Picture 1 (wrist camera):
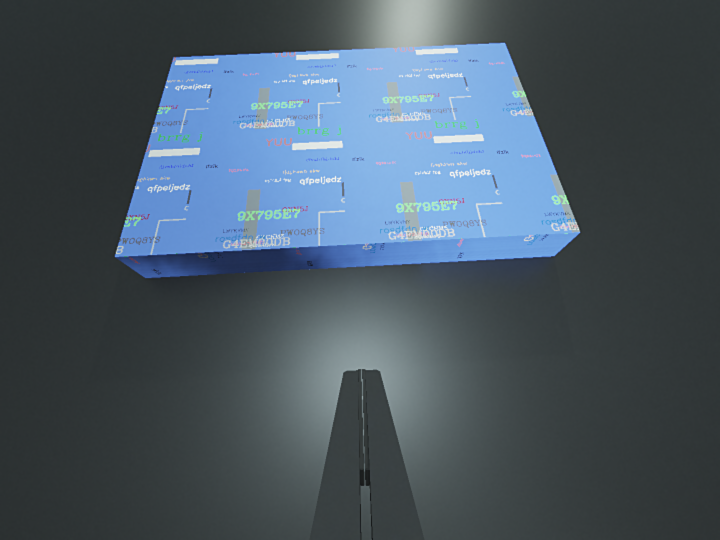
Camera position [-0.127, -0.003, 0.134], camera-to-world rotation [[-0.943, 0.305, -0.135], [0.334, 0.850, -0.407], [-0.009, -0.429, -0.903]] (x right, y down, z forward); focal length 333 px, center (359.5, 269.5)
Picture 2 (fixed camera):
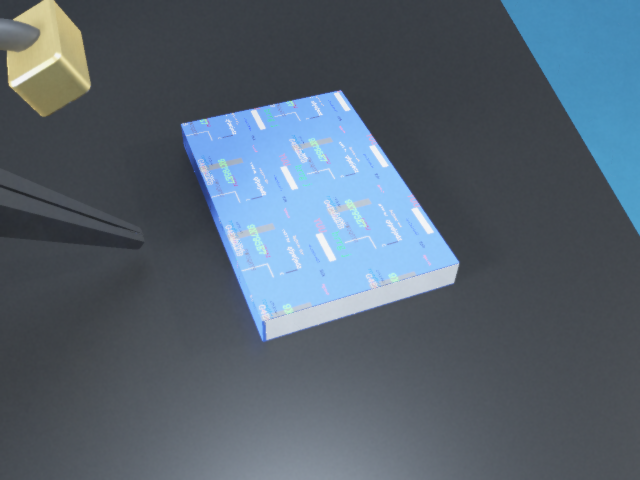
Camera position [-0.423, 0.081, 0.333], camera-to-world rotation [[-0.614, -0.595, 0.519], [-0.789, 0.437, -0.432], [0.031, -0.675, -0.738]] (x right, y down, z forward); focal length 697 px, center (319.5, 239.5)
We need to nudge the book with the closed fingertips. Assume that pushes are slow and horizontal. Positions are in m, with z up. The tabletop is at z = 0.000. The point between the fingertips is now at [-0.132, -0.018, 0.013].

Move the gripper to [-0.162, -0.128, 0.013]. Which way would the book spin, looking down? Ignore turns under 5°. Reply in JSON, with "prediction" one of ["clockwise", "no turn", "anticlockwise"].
{"prediction": "no turn"}

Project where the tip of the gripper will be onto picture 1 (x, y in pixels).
[344, 137]
